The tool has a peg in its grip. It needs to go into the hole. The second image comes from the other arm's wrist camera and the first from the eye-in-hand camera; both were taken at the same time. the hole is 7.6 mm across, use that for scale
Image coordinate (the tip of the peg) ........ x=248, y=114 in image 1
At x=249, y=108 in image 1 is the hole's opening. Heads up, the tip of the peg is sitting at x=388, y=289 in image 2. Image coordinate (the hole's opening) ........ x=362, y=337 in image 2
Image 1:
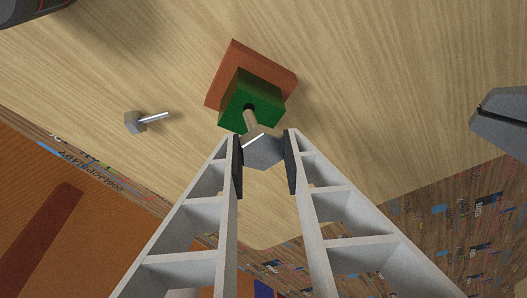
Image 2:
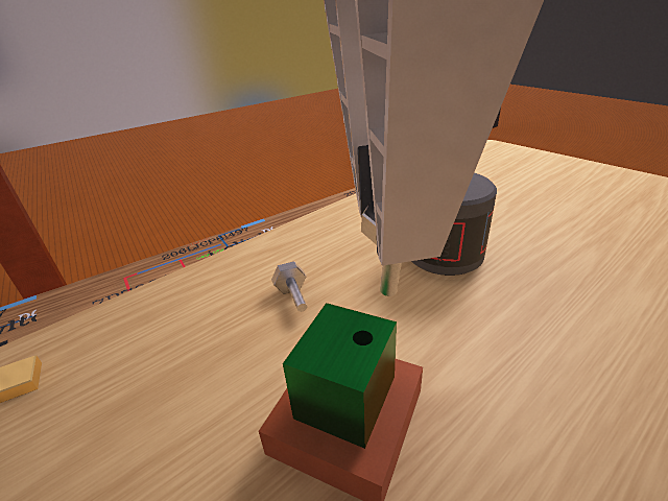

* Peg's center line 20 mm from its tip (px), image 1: x=256, y=135
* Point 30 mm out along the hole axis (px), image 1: x=250, y=137
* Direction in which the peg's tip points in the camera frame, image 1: [-0.25, -0.61, 0.75]
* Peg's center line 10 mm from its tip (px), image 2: x=391, y=269
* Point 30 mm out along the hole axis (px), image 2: x=361, y=273
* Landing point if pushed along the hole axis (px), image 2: x=387, y=334
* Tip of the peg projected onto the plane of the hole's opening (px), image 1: x=247, y=94
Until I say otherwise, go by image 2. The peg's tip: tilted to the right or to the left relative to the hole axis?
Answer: Left
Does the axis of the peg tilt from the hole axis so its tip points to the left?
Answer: Yes
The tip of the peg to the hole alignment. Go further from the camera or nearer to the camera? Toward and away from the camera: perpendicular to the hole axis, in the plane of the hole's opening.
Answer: Nearer
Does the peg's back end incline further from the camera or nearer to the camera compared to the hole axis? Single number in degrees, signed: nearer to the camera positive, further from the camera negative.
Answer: 10
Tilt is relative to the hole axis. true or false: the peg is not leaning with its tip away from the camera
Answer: false
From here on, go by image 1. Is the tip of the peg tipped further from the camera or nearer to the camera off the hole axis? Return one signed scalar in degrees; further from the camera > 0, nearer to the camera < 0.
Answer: 2
